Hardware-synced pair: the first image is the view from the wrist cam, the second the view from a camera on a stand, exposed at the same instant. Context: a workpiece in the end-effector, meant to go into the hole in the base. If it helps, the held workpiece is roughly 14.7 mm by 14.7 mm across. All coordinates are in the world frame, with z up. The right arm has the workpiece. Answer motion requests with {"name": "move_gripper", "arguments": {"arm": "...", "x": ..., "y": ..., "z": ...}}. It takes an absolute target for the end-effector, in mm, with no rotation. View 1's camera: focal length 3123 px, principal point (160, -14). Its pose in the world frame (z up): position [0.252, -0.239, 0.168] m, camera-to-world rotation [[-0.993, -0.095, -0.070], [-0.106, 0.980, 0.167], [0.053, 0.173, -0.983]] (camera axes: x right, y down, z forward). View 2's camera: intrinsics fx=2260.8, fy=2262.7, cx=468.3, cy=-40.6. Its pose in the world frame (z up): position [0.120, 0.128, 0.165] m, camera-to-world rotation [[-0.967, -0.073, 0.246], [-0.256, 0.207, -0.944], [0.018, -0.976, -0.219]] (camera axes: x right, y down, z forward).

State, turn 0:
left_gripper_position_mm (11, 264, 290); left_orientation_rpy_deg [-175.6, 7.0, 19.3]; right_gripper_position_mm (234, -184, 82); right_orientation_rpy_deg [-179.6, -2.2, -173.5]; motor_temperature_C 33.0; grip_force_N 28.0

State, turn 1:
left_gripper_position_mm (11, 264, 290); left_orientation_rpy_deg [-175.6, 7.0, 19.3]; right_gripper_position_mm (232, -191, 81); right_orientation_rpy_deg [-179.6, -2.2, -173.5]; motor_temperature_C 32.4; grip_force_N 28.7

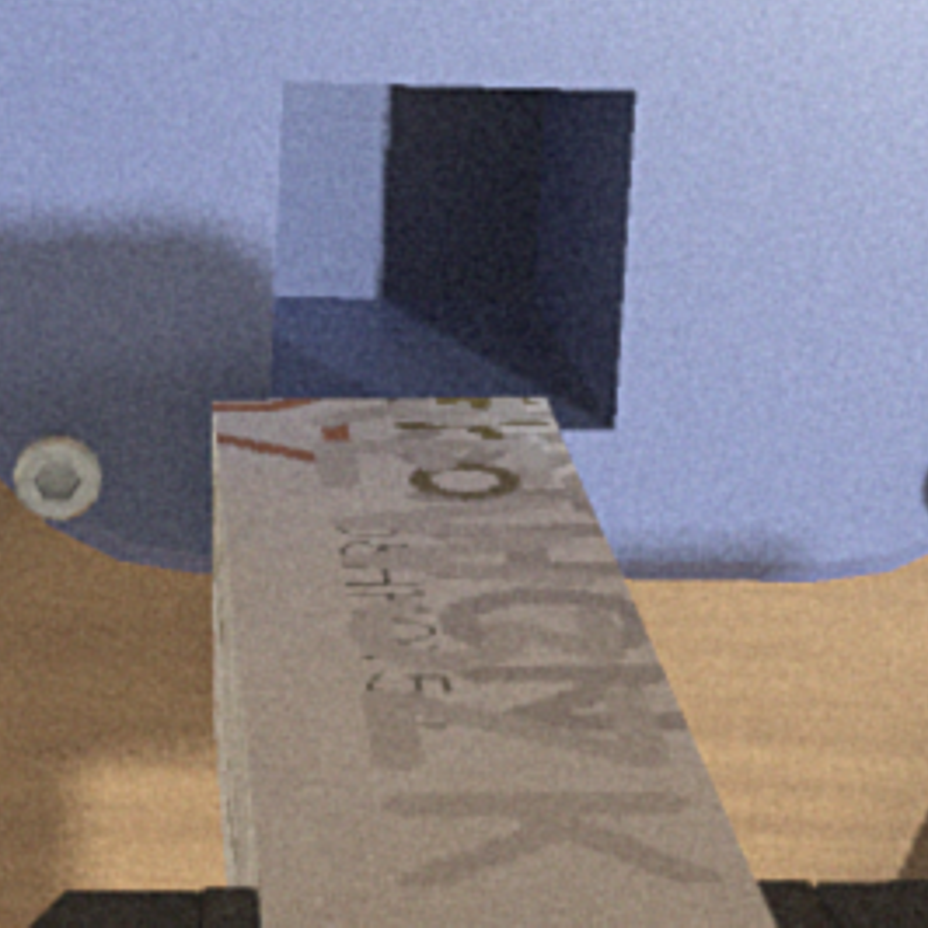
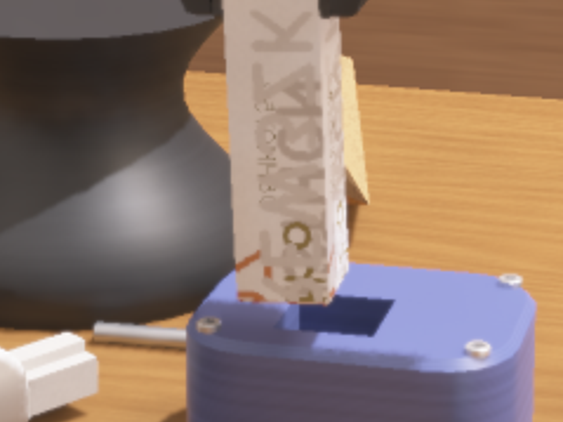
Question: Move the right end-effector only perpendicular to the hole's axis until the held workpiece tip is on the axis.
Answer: {"name": "move_gripper", "arguments": {"arm": "right", "x": 229, "y": -203, "z": 81}}
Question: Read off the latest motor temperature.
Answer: 32.4 C
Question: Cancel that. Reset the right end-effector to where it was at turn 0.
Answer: {"name": "move_gripper", "arguments": {"arm": "right", "x": 234, "y": -184, "z": 82}}
